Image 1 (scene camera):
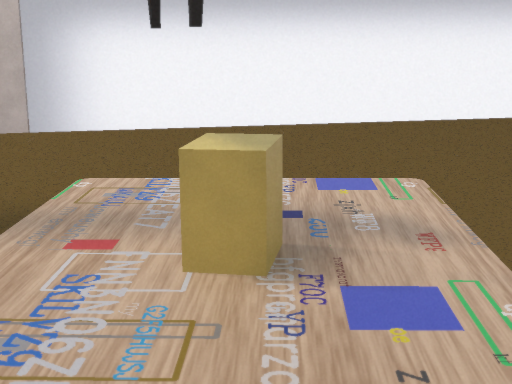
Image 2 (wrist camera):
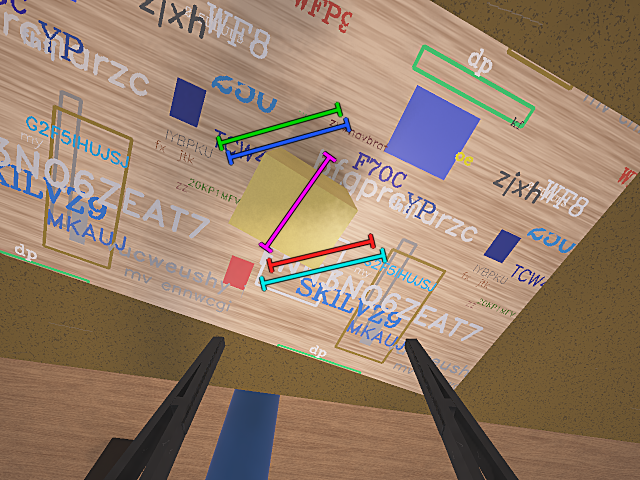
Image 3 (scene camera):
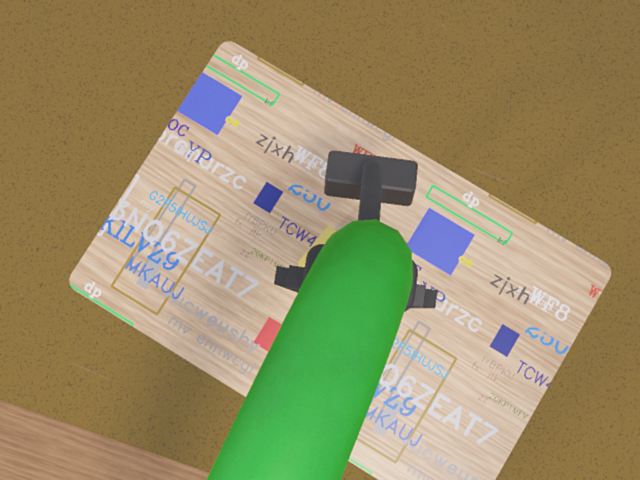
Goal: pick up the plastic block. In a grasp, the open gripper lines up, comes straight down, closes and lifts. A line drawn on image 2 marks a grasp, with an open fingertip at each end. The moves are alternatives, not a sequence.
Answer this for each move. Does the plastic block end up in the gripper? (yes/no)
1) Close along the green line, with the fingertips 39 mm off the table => no
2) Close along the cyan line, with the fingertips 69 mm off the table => no
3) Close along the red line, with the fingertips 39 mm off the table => no
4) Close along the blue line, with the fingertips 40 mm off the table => no
